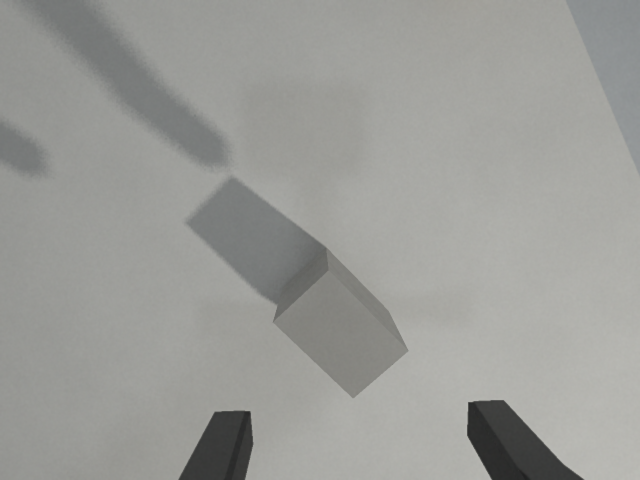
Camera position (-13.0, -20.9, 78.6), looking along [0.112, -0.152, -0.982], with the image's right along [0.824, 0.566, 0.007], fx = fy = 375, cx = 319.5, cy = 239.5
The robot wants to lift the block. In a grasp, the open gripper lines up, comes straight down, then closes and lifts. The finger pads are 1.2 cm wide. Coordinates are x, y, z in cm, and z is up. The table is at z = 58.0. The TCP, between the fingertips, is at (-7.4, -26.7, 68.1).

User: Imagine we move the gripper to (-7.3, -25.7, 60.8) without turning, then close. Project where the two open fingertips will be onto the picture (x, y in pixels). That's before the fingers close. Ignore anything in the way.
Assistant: (289, 315) and (424, 310)

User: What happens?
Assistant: A finger hits the block on the way in.
